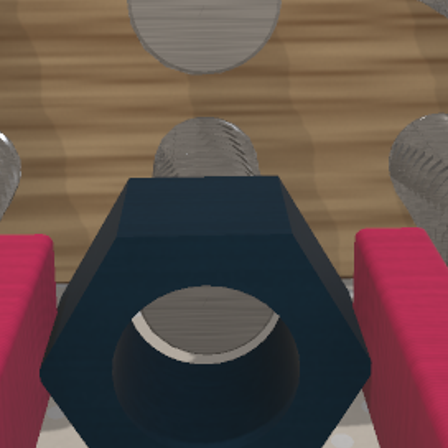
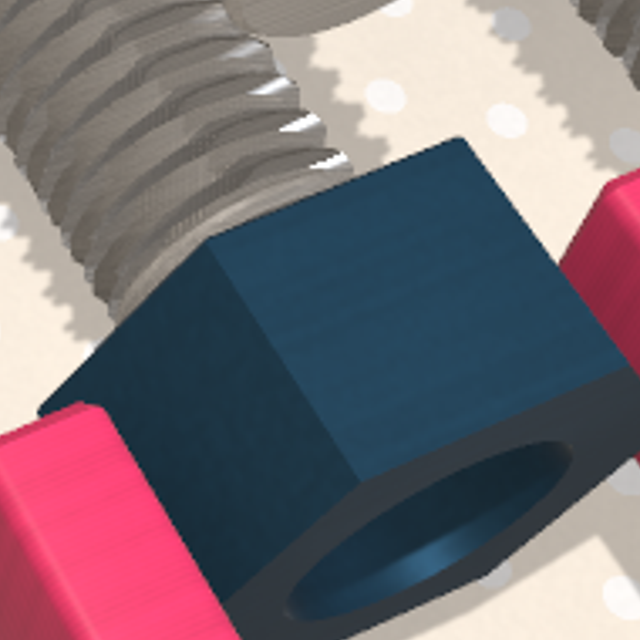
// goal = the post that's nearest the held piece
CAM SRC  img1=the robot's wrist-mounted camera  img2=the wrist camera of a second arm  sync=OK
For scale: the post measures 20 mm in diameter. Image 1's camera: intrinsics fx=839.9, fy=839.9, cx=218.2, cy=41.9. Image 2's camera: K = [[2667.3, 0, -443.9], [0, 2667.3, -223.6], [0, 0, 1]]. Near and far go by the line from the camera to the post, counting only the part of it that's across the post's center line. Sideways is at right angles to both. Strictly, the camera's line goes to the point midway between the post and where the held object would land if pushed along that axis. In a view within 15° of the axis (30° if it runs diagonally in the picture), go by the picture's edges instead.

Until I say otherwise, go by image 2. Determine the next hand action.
Move the held piece 2 mm away from the camera. Then slide it straight on.

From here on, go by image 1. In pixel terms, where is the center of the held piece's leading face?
(205, 293)

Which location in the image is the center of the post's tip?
(208, 292)

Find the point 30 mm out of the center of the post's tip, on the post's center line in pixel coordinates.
(211, 444)

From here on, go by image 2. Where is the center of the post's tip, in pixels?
(249, 272)

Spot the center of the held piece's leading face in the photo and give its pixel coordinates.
(280, 306)

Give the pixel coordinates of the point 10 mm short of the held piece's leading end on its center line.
(365, 436)

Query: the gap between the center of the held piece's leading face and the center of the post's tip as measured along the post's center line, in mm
4

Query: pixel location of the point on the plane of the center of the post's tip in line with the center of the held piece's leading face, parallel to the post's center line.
(250, 260)

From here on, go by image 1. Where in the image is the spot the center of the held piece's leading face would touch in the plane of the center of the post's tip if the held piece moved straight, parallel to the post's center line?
(205, 279)
